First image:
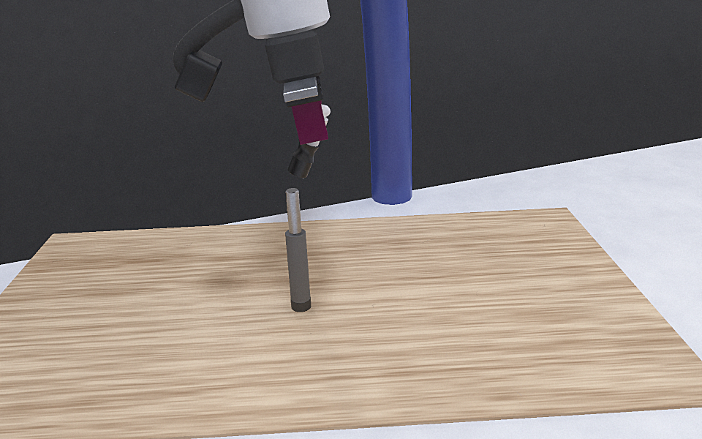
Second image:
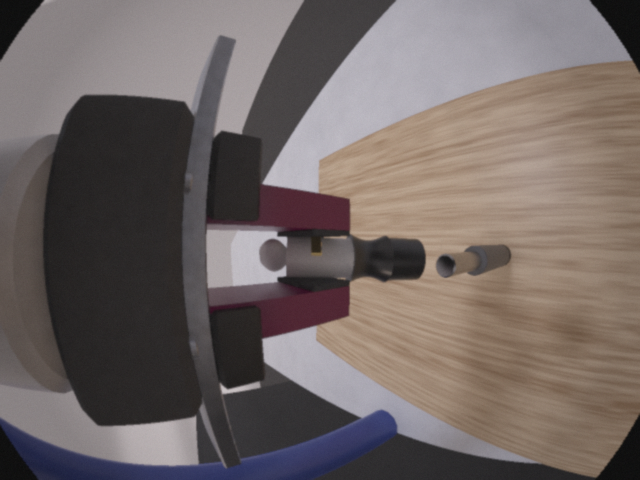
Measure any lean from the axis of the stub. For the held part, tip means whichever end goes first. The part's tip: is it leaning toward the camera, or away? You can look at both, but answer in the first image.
away
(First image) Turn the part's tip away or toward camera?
toward
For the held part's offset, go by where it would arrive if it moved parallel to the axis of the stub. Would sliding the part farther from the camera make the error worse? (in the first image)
No
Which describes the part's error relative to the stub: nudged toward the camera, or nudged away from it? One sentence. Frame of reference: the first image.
It's nudged toward the camera.
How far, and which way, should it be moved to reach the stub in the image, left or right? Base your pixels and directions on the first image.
5.2 mm left
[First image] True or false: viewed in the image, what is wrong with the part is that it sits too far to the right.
True
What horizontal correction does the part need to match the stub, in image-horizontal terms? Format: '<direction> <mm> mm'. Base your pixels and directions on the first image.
left 5.2 mm
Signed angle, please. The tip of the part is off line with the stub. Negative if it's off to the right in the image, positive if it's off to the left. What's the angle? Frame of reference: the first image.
24.0°
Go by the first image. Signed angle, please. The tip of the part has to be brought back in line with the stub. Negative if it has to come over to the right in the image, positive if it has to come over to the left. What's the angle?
-24.0°
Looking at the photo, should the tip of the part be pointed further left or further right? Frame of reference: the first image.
It should be pointed further right.
